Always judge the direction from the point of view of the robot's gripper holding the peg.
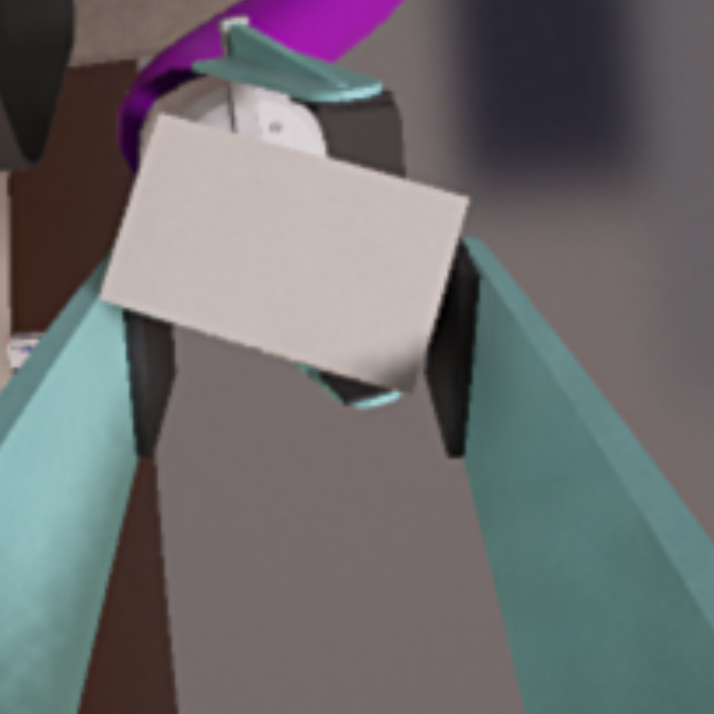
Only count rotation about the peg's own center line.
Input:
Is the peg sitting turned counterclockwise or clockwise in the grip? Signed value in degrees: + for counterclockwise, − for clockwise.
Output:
-17
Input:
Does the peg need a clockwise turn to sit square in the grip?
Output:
no
